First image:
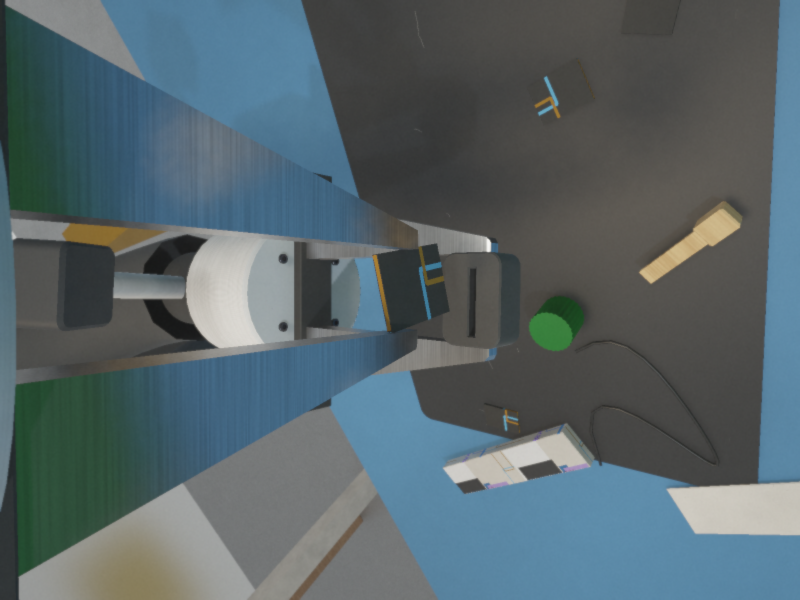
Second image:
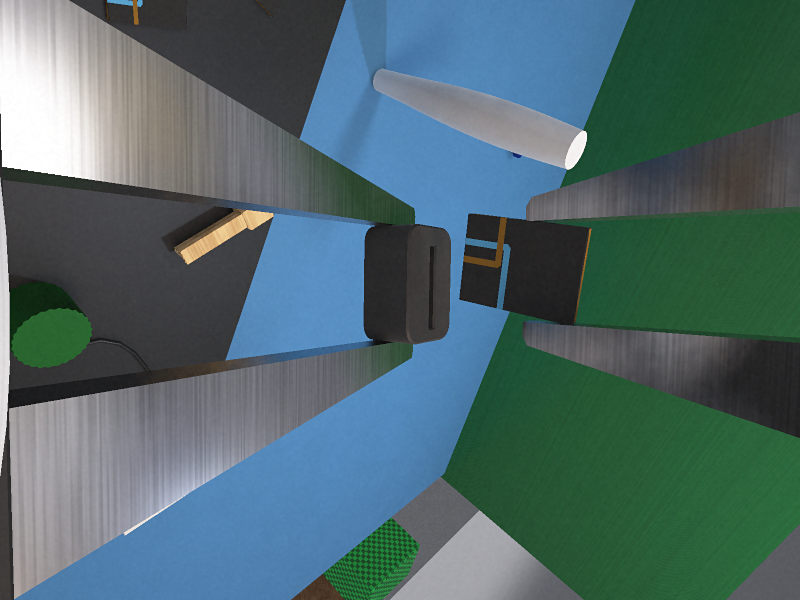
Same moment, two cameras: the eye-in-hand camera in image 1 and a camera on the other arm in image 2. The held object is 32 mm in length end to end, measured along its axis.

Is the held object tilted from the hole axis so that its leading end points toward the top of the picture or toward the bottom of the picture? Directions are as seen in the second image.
up
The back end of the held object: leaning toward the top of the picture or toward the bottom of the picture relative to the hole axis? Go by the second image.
down
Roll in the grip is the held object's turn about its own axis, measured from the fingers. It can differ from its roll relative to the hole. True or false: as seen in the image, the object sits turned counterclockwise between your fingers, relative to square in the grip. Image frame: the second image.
True
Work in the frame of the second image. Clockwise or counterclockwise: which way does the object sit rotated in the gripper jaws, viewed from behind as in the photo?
Counterclockwise
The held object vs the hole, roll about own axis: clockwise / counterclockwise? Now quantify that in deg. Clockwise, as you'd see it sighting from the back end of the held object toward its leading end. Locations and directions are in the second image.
7° counterclockwise
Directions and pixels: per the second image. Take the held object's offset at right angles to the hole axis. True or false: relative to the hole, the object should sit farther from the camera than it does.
True
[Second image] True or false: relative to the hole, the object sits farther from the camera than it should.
False
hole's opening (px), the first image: (471, 302)
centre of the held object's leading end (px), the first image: (441, 277)
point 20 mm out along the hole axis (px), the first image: (440, 304)
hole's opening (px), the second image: (432, 287)
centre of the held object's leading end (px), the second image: (465, 257)
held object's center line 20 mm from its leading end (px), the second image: (534, 269)
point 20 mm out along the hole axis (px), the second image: (494, 289)
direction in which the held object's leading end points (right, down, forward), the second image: [-0.81, -0.21, 0.56]
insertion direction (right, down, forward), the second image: [-0.82, -0.04, 0.57]
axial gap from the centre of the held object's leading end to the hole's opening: 0.0131 m
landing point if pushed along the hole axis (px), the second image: (425, 257)
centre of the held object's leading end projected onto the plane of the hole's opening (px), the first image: (461, 278)
